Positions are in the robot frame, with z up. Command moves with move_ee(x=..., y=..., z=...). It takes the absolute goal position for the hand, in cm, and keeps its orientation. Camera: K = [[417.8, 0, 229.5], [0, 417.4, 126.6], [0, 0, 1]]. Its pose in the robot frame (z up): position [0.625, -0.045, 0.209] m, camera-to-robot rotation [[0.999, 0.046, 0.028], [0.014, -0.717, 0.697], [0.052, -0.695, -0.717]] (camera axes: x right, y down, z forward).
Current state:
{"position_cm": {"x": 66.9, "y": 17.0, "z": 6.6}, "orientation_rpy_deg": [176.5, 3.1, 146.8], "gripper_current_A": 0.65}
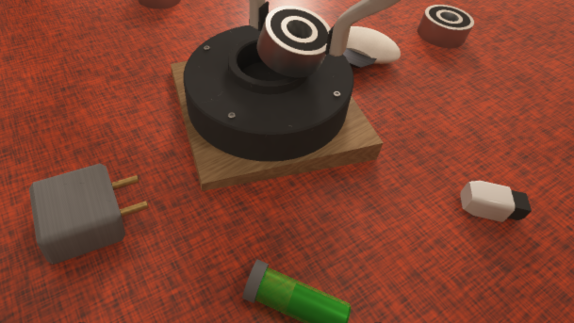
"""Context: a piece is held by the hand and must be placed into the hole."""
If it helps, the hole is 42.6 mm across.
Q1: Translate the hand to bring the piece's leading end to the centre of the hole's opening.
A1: move_ee(x=65.7, y=17.5, z=5.7)
